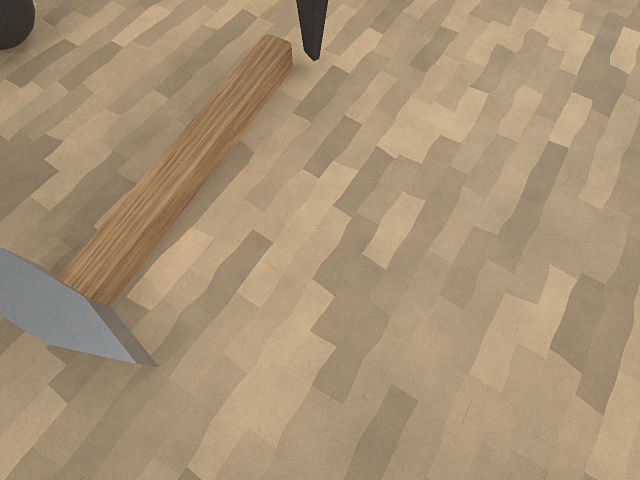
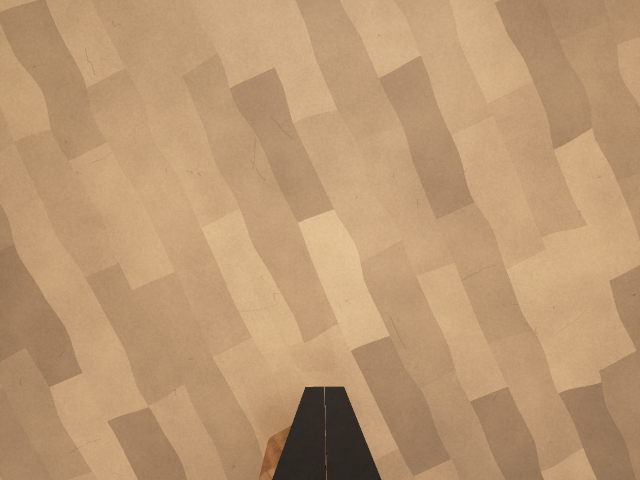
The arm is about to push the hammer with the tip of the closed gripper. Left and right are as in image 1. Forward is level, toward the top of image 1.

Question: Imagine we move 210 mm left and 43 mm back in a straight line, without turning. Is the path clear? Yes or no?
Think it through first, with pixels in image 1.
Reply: Path of the gripper's tip: (311, 56) to (21, 95)
Height above the table: 6 mm to 6 mm
After 12 mm, a finger hits the hammer at (290, 43).
Answer: No
